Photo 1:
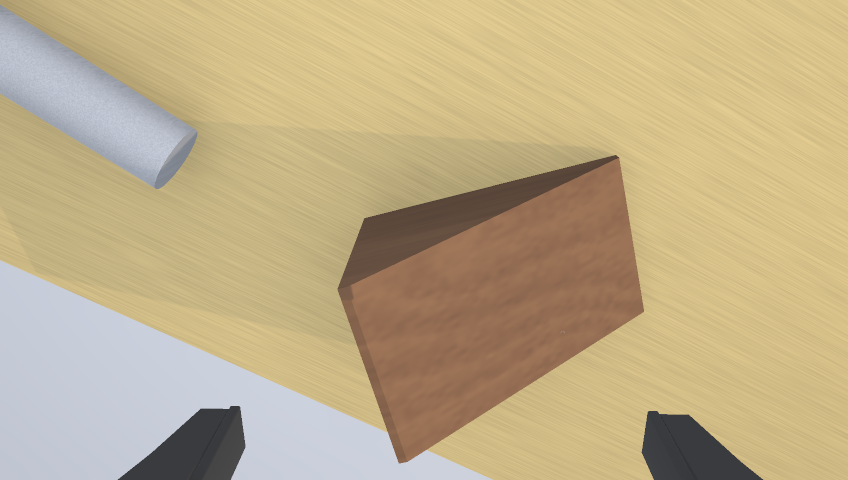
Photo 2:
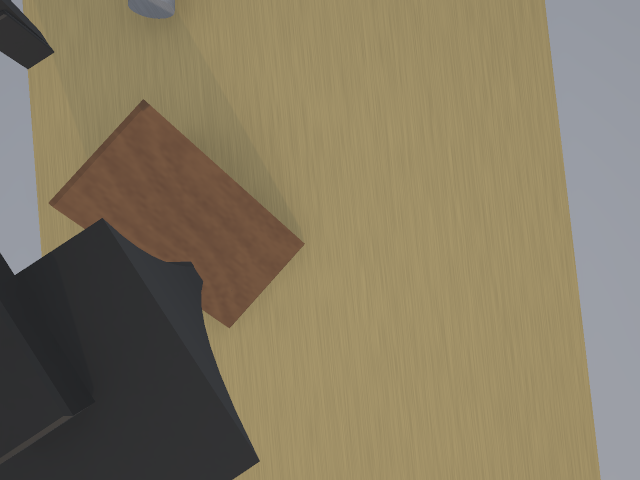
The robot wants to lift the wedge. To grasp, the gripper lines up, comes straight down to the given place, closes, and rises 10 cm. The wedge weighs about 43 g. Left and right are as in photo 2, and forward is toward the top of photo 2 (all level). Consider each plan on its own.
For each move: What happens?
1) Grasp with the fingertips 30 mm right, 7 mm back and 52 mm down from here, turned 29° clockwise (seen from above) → It slips out of the fingers as they lift.
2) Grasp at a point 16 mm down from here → The fingers miss it, and close on air.
